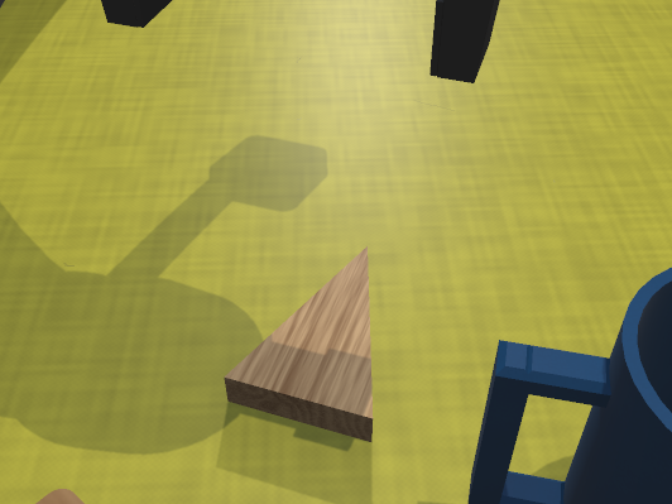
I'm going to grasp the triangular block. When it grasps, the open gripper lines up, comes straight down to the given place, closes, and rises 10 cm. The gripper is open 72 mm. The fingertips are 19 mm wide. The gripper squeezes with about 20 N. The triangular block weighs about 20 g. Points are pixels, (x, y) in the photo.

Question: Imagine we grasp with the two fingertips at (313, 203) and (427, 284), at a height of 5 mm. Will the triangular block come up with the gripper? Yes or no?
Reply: No
